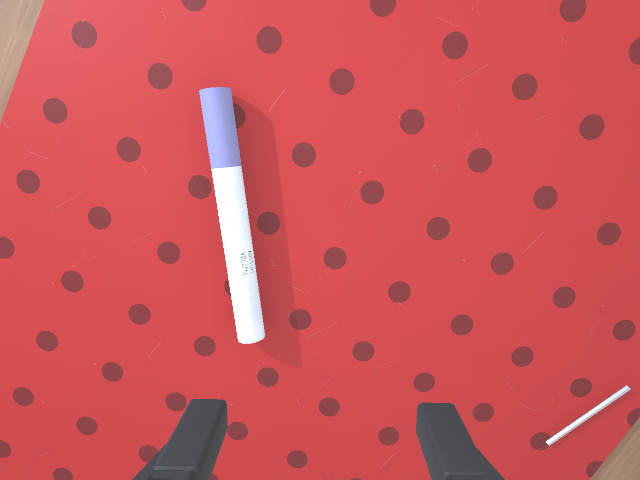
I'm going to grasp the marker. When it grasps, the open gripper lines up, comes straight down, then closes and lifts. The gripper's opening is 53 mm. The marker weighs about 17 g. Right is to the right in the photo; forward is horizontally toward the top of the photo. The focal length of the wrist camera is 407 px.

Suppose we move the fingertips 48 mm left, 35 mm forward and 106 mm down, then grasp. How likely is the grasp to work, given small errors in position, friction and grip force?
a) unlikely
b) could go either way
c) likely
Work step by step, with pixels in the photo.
Open fingertips: (181, 226) and (282, 227)
Their height above the table: 24 mm
Way in: clear.
Between the pads: nothing. They close 8 mm short of it.
Answer: a

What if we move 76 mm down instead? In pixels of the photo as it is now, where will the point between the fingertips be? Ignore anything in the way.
(323, 312)

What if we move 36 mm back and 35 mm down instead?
(322, 442)
